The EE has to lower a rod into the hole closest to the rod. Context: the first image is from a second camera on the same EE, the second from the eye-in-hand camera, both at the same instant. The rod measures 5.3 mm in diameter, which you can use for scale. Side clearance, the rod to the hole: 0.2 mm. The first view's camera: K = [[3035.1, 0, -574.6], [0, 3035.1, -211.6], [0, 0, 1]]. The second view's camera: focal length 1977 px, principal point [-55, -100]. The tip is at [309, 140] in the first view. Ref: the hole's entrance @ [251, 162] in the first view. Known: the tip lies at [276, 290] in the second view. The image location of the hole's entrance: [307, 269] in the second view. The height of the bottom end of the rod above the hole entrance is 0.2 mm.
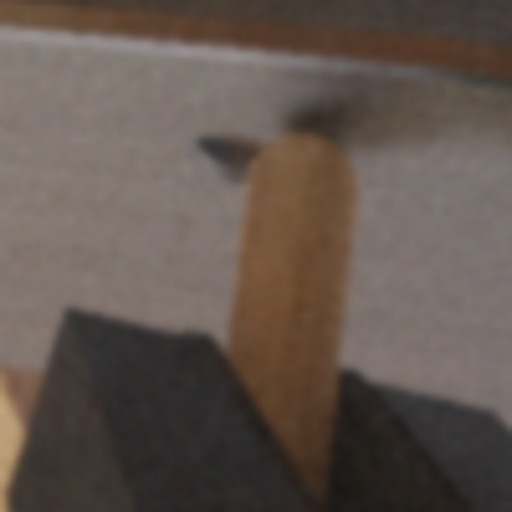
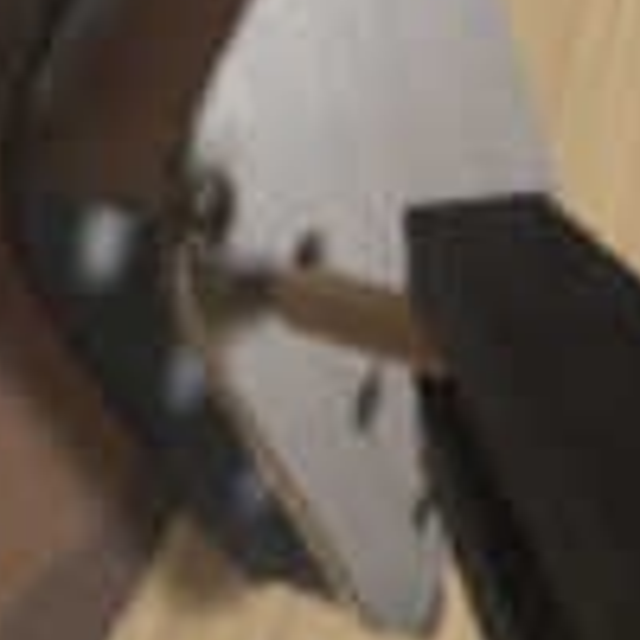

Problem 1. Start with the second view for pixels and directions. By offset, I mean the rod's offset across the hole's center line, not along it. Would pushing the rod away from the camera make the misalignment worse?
No
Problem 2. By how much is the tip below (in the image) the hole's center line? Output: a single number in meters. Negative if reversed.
0.002
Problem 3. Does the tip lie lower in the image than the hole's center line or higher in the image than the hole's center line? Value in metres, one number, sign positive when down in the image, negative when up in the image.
0.002
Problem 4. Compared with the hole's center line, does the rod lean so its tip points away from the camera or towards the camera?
away
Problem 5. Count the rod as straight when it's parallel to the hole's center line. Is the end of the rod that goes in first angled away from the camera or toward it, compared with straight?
away
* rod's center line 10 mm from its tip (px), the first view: [285, 329]
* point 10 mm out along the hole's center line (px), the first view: [213, 348]
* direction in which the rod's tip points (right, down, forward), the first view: [0.25, -0.84, 0.48]
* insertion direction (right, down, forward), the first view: [0.30, -0.86, 0.41]
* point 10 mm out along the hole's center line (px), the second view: [426, 301]
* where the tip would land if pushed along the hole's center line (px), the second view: [274, 290]
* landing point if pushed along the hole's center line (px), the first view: [309, 136]
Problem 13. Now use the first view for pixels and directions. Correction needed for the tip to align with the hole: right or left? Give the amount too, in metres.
0.002 m left
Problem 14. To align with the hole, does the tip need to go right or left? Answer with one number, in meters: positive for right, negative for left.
-0.002
